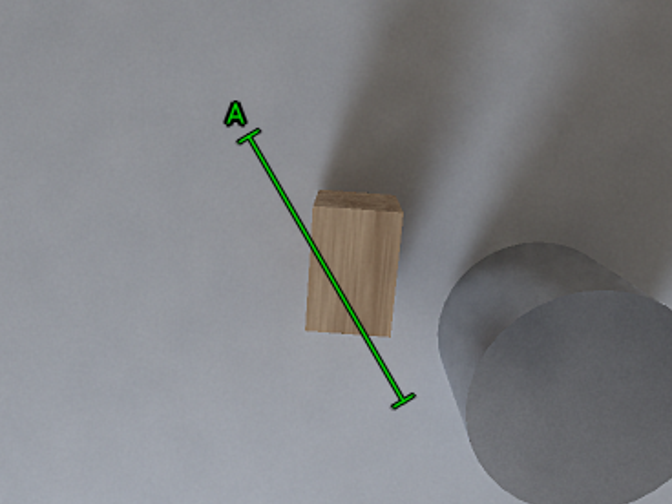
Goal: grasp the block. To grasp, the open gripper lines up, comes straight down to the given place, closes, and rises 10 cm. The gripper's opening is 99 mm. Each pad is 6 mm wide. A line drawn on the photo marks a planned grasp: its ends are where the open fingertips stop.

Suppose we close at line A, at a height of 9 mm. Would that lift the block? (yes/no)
no
